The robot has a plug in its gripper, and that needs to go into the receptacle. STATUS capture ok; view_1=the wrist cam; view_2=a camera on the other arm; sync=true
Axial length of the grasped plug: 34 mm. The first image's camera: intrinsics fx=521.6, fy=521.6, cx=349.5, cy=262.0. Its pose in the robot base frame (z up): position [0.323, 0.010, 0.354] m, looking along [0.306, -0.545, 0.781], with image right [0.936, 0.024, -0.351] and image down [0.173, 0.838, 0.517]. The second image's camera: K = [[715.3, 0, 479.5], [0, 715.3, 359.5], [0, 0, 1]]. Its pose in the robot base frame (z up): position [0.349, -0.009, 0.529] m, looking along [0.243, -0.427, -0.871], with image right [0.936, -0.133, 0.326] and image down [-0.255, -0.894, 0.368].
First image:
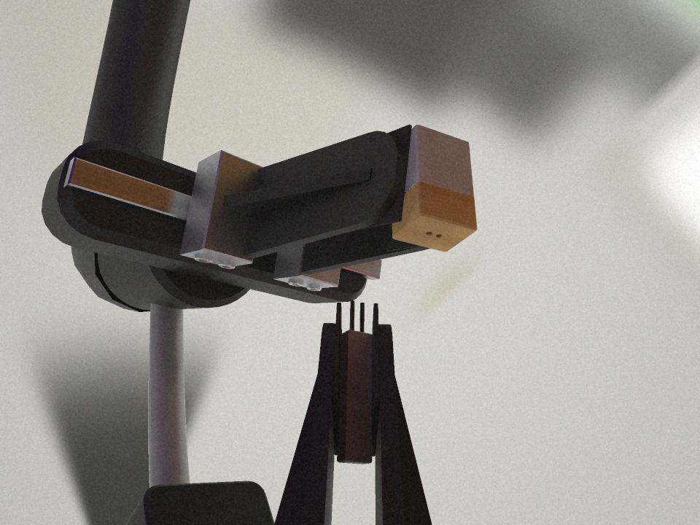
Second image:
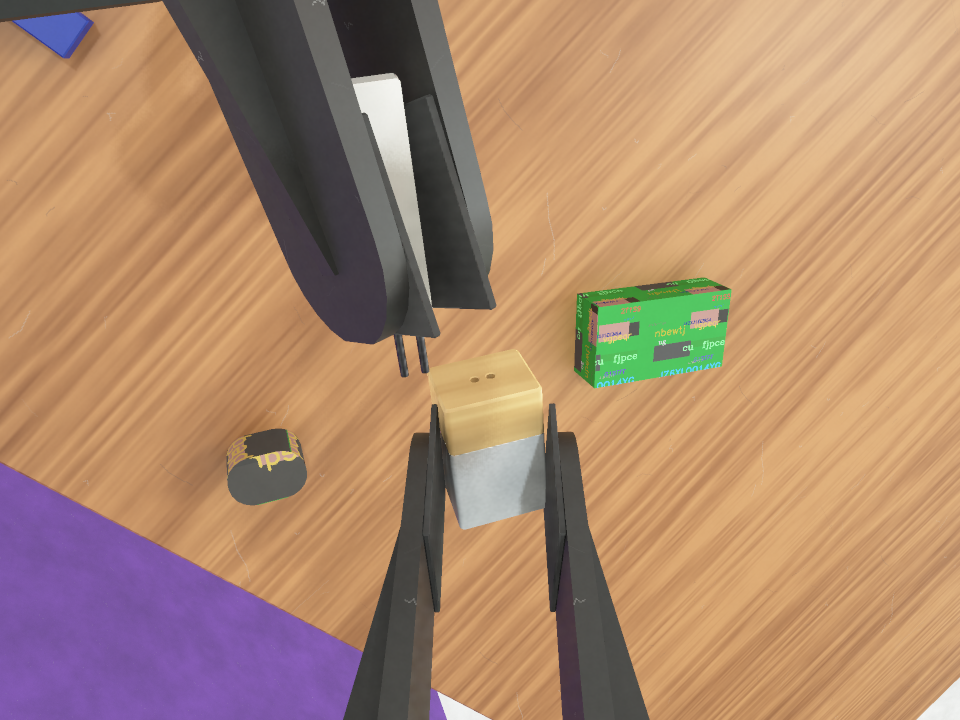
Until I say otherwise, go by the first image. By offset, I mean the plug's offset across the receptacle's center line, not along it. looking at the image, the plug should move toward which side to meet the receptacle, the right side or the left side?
the right side
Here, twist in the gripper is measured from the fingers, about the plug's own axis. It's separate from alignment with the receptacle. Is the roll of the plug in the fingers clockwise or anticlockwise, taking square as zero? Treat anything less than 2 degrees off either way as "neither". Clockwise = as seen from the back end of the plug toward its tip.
Clockwise
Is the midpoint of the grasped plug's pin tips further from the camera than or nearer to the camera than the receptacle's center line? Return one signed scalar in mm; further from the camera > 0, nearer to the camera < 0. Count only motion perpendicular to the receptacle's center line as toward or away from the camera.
7.1
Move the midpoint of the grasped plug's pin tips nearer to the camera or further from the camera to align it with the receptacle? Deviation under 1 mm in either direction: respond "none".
Nearer
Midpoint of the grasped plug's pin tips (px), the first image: (357, 302)
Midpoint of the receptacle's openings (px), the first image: (434, 234)
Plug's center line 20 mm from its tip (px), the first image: (355, 391)
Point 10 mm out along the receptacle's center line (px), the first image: (436, 275)
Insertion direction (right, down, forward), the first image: [0.02, -0.90, 0.44]
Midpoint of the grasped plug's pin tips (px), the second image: (415, 373)
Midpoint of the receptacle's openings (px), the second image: (482, 377)
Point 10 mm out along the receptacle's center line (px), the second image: (476, 320)
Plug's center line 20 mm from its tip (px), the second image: (389, 218)
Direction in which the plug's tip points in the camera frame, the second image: [0.09, 0.84, 0.54]
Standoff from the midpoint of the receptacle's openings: 13.1 mm
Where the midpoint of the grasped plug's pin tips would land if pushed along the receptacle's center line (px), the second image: (428, 455)
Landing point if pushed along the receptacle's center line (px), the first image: (358, 250)
